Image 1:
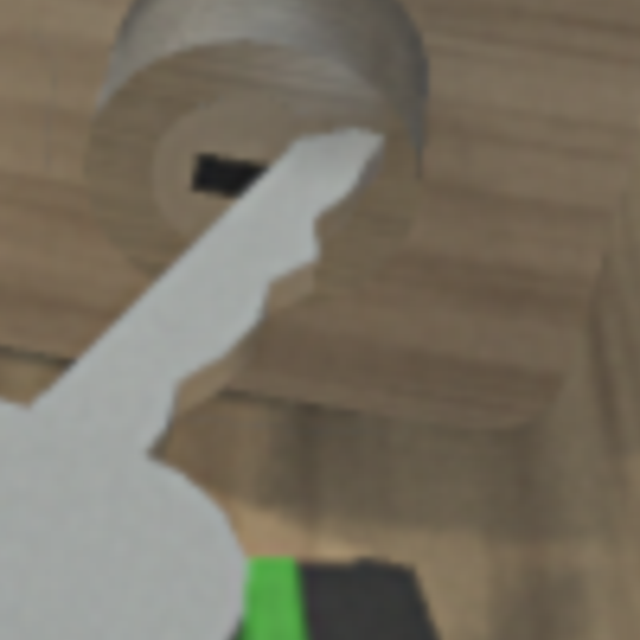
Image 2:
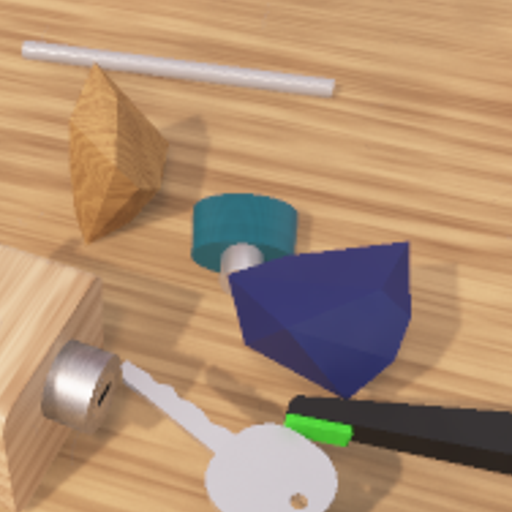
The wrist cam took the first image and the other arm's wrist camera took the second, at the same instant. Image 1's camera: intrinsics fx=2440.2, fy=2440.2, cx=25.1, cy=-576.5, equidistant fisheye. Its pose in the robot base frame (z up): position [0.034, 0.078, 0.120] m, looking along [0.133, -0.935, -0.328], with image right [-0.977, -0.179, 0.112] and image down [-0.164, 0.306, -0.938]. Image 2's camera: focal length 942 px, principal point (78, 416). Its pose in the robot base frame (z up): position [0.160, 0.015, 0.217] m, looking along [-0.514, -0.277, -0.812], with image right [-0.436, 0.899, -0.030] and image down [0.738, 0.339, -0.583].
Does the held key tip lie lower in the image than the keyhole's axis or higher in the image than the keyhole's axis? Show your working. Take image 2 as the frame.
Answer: Tip at (124, 365), keyhole at (103, 394)
Gap along the axis ≈ 2.8 mm
Pushed straight in, it lands at (114, 361)
Its miss has a component of 34.8 px up in the image
Scale that way ≈ 4.02 px/mm
Offset = 34.8 / 4.02 = 8.7 mm
Final answer: Higher
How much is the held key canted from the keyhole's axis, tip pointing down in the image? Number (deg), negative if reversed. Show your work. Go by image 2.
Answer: Tip at (124, 365)
50 mm back along its center line: (280, 490)
If it were straight, that would be at (320, 434)
The difference has a component of 65.6 px down in the image
At about 4.39 px/mm, that's 65.6 / 4.39 = 14.9 mm
Its tail end leans asin(14.9 / 50) = 17° that way, so its tip points up in the image
Final answer: -17
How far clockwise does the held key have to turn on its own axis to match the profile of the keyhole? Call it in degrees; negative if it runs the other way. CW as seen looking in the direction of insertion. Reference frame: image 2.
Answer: +6
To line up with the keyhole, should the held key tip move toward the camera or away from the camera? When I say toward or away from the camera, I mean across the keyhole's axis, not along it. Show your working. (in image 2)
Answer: Image 2: tip at (124, 365), keyhole at (103, 394)
Image 1: tip at (368, 149), keyhole at (251, 181)
Let g be the gap along the axis, d the offset away from image 2's camera, and s the offset downward in image 2
s ≈ -8.7 mm
In image 2 it looks 2.3 mm out along the axis: 0.97 g + 0.26 d = 2.3
In image 1 it looks 6.6 mm across the axis (right is positive): 0.56 d - 0.83 s = 6.6
Solving: g = 2.7 mm, d = -1.1 mm
Final answer: Away
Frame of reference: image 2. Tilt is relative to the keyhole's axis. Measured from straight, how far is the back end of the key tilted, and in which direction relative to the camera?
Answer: 13°, toward the camera
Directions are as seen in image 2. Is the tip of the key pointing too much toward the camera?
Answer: No
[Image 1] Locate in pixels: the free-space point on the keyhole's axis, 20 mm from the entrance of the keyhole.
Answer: (214, 386)
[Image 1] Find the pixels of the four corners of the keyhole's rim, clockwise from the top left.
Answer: (197, 151), (313, 172), (305, 211), (189, 190)
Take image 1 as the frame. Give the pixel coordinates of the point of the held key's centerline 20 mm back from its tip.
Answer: (211, 317)
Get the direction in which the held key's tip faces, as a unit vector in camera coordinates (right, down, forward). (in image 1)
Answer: [0.53, -0.22, 0.82]
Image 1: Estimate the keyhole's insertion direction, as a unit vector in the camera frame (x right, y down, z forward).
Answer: [0.18, -0.31, 0.94]
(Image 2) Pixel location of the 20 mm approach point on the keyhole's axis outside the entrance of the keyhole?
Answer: (177, 422)
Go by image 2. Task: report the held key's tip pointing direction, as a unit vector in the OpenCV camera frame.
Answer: [-0.67, -0.58, 0.45]
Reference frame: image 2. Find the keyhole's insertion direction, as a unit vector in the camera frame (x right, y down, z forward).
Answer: [-0.90, -0.34, 0.28]
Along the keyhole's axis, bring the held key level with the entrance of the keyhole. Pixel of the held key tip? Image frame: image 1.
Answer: (370, 123)
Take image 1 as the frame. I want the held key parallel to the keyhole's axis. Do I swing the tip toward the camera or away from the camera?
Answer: Toward
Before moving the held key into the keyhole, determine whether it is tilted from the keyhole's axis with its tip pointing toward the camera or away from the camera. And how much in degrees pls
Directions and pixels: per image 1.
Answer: 2° away
